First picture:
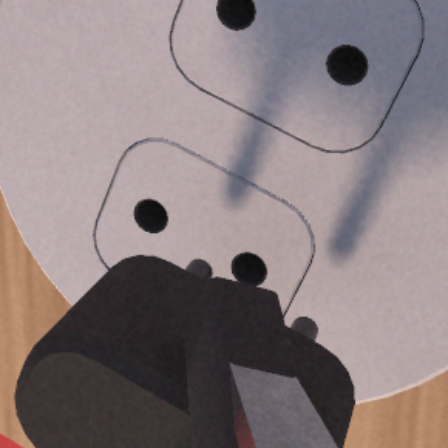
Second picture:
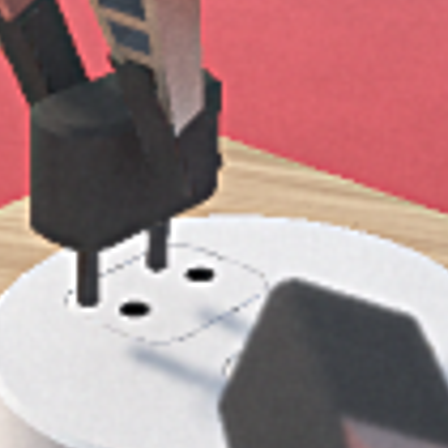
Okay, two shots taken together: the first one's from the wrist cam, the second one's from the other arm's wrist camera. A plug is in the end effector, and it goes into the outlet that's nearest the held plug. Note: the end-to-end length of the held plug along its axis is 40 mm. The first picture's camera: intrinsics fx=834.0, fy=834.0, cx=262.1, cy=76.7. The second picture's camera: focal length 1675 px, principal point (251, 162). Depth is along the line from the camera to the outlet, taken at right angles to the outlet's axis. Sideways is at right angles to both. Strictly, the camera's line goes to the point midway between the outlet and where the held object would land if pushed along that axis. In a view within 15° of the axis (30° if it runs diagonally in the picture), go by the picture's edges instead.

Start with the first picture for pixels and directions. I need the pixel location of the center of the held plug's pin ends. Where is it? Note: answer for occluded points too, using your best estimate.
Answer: (252, 298)
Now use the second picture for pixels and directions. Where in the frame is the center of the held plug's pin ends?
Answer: (123, 285)
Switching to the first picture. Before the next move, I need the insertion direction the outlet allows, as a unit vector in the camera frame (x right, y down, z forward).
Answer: [0.28, -0.26, 0.92]
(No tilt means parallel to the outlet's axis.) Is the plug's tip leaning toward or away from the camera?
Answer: It's leaning away from the camera.
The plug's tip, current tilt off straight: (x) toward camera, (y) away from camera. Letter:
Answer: y
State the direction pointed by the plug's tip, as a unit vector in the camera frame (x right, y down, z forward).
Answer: [0.26, -0.23, 0.94]
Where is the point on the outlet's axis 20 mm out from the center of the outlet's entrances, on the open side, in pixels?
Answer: (152, 303)
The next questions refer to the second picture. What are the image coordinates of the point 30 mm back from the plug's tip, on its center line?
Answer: (126, 141)
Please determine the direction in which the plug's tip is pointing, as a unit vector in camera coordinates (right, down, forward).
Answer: [-0.06, 0.90, 0.43]
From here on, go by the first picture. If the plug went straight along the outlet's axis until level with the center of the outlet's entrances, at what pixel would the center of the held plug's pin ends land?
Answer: (263, 279)
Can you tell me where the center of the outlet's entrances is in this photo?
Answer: (199, 242)
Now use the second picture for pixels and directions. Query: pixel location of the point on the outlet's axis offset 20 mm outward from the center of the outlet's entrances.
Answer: (168, 198)
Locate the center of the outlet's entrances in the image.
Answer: (168, 291)
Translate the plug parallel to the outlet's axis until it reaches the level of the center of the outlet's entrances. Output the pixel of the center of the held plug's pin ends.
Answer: (123, 314)
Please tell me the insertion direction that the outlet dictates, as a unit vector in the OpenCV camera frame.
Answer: [-0.02, 0.91, 0.41]
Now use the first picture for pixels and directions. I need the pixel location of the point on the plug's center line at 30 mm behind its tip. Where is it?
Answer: (187, 411)
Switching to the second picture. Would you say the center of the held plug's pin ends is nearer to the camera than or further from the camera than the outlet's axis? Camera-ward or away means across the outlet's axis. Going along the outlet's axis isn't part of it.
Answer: Nearer
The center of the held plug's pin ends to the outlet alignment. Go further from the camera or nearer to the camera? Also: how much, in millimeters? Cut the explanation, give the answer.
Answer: Further, 8.9 mm
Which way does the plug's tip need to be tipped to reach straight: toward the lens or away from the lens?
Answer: Toward the lens, by 2°.
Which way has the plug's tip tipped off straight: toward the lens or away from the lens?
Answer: Away from the lens, by 2°.
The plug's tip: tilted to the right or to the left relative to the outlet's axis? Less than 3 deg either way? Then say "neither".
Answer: neither
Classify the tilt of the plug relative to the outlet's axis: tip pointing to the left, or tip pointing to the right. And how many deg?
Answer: Left, 2 deg
